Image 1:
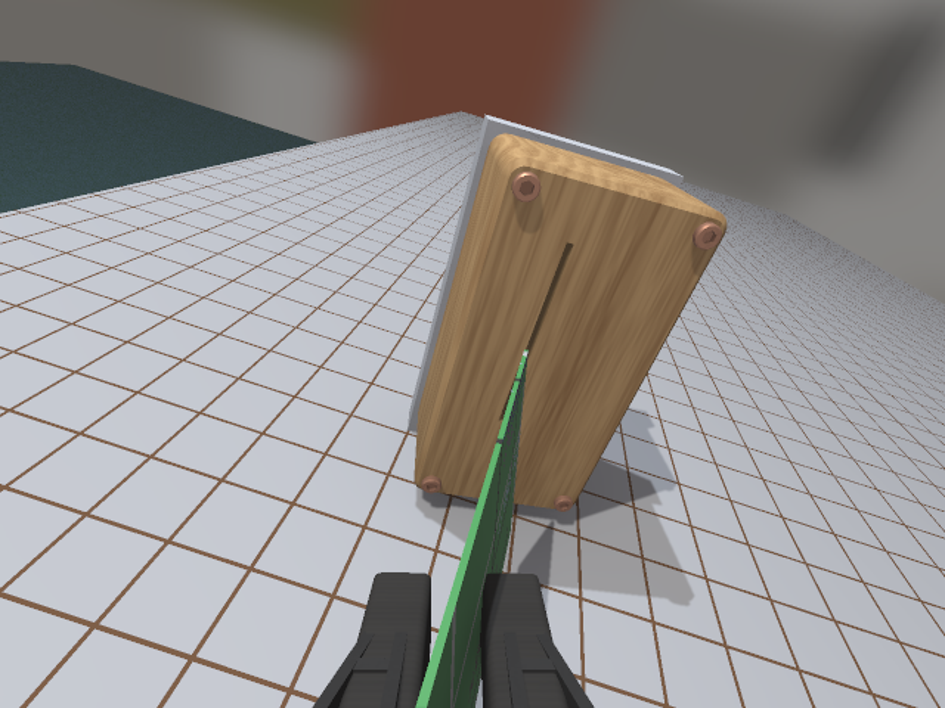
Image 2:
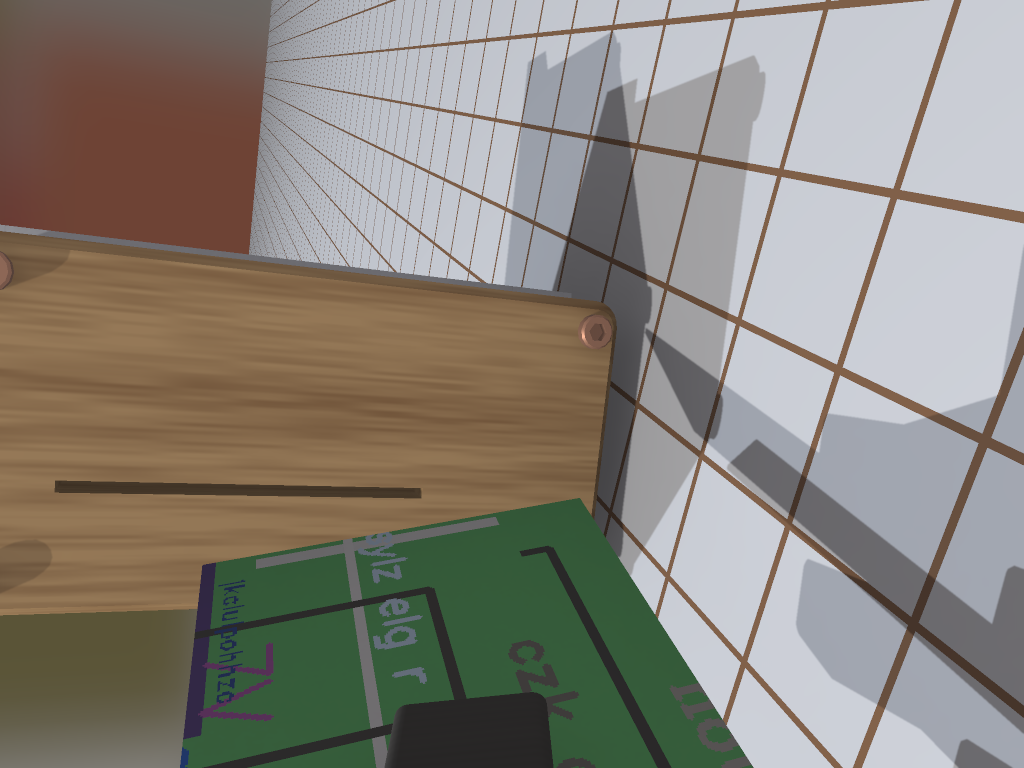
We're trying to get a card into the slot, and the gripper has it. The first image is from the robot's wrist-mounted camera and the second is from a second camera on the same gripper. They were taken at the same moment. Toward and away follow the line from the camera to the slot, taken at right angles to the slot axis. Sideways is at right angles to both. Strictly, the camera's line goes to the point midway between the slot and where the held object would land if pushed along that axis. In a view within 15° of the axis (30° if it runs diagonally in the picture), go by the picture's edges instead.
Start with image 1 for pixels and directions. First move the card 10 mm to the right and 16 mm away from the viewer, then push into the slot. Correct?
No. That move goes the wrong way. Swing the card's tail end 14° to the right and 11° away from the viewer, pivoting on its tip. Roll it 14° clockwise, as seen from its tail end. Shift the card 10 mm to the right and 16 mm toward the viewer. Then slide it straight in.
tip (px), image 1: [516, 449]
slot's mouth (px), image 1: [531, 342]
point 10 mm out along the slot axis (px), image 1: [538, 363]
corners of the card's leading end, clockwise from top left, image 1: [523, 355], [527, 355], [511, 527], [507, 526]
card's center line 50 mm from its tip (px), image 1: [471, 642]
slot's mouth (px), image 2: [252, 490]
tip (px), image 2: [401, 531]
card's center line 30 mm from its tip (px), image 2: [441, 683]
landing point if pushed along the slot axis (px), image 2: [373, 496]
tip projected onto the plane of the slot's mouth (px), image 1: [507, 399]
